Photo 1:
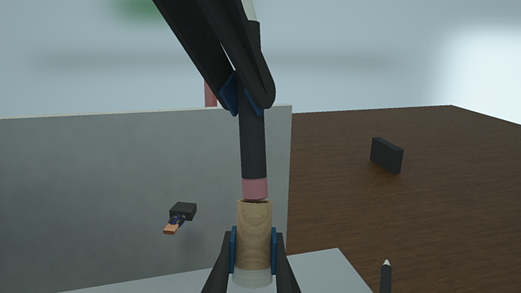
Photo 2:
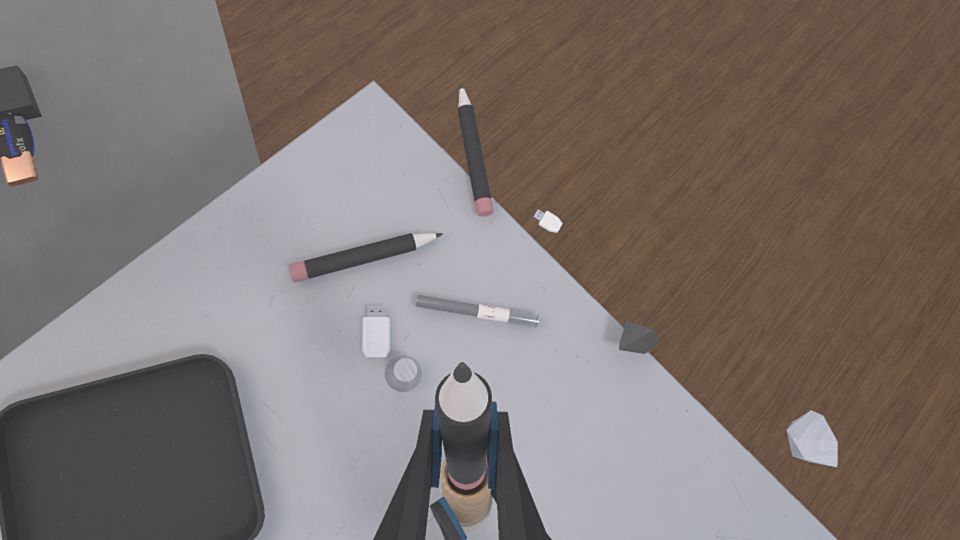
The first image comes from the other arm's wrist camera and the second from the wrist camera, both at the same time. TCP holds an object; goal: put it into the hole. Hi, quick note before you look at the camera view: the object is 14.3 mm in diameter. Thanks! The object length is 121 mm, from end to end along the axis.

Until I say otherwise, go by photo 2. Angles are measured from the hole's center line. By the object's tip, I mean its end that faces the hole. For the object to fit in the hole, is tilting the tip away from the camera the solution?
No

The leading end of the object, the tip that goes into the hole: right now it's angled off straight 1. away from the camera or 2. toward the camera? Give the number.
1
